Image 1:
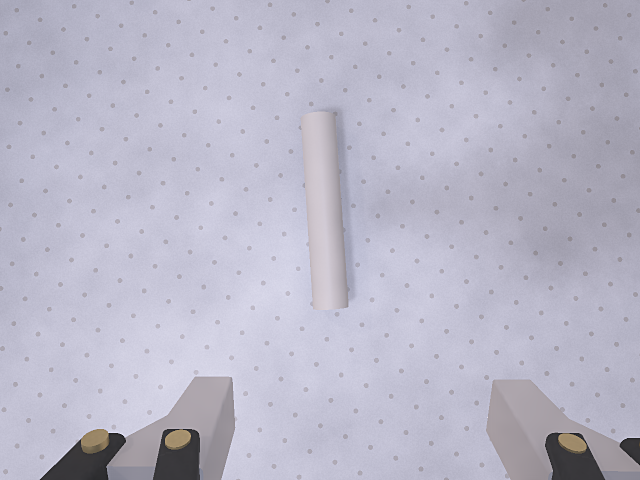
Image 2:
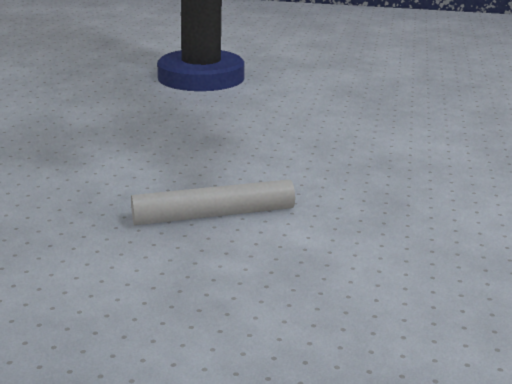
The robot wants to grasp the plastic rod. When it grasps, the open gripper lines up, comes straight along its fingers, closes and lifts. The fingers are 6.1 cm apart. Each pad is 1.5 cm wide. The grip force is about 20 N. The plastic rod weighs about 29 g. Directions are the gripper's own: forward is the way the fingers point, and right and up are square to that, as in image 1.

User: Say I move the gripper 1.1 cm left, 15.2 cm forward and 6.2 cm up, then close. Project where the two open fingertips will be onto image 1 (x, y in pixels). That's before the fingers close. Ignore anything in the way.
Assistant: (261, 117) and (378, 118)

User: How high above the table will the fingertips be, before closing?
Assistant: 2.7 cm

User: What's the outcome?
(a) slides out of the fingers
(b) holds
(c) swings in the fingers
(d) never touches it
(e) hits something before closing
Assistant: d
